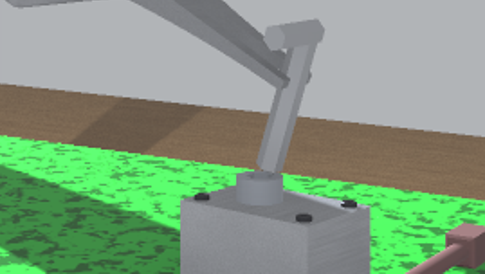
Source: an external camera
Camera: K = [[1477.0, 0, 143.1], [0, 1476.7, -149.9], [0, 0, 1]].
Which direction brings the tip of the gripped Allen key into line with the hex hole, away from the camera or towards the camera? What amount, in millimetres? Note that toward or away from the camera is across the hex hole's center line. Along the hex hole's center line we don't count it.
Unclear from this view: probably between 10.0 mm towards and 3.0 mm away. A closer look or another angle would help.
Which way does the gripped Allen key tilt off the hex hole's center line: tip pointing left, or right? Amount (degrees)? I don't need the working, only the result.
left, 14°
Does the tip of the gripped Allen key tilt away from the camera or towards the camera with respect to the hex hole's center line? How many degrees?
away, 12°
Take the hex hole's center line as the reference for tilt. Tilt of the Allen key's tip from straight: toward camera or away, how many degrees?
Away, 12°
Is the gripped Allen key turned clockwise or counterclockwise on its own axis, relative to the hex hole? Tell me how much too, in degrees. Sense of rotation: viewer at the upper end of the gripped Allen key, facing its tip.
Can't tell exactly from this view: probably between 5° clockwise and 27° counterclockwise. A closer look or another angle would help.
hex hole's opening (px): [259, 175]
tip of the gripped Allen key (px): [268, 168]
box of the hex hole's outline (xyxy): [246, 173, 272, 178]
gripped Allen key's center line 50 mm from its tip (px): [304, 40]
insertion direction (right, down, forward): [0.00, 1.00, 0.00]
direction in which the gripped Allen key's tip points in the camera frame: [-0.23, 0.95, 0.22]
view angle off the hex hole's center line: 78°
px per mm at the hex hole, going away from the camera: 0.6
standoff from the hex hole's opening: 3.0 mm
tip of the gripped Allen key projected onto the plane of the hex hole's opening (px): [268, 176]
